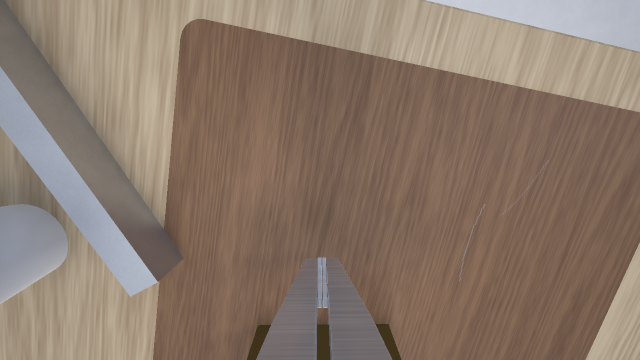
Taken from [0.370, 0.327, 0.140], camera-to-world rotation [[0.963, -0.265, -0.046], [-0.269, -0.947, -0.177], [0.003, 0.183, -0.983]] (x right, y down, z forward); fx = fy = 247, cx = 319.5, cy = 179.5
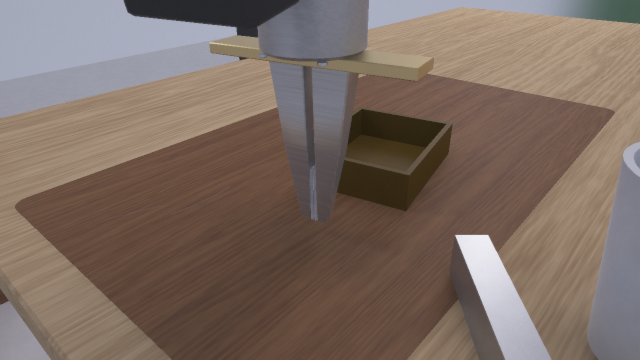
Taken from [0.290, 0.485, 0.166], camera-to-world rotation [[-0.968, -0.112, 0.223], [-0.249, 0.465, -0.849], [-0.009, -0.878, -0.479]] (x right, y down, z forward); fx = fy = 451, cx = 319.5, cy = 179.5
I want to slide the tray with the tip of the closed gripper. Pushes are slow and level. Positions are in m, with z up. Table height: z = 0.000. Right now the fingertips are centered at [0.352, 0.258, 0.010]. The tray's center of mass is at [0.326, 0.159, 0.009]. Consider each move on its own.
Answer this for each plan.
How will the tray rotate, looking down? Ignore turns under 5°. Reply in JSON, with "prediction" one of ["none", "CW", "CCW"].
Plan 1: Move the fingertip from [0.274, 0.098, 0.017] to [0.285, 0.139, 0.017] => {"prediction": "CW"}
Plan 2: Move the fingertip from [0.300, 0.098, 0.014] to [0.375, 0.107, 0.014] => {"prediction": "CCW"}
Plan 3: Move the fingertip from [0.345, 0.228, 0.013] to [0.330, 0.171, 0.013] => {"prediction": "none"}
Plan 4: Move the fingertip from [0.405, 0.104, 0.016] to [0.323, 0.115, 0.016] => {"prediction": "CW"}
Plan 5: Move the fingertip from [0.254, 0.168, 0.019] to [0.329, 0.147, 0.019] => {"prediction": "CCW"}
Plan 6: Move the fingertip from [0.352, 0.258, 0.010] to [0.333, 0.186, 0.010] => {"prediction": "none"}
